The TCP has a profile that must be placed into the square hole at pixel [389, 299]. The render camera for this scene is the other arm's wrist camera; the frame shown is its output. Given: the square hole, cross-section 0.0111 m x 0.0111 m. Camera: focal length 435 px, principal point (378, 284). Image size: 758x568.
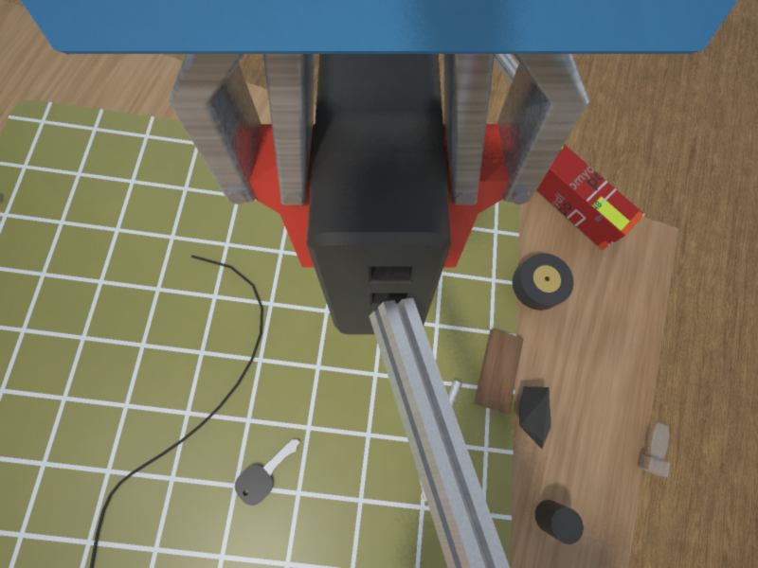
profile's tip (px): (390, 307)
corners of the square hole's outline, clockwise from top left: (371, 293), (408, 293), (406, 305), (372, 305)
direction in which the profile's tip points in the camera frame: [-0.29, -0.89, 0.36]
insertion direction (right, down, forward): [0.00, -0.93, 0.37]
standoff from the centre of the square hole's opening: 6 mm
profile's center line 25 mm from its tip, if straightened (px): (391, 394)
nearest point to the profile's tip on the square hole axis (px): (389, 317)
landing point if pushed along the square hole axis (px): (390, 288)
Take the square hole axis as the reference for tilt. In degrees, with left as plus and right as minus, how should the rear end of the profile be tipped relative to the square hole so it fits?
+17.1°
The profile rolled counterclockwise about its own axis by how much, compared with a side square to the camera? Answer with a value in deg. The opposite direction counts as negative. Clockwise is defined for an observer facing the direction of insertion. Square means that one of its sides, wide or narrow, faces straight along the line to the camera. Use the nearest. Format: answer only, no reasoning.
-32.4
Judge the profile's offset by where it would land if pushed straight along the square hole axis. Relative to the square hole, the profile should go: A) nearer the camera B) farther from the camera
B
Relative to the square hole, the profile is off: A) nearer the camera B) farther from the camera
A
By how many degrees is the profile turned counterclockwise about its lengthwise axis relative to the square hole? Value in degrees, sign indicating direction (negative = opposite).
-25.1
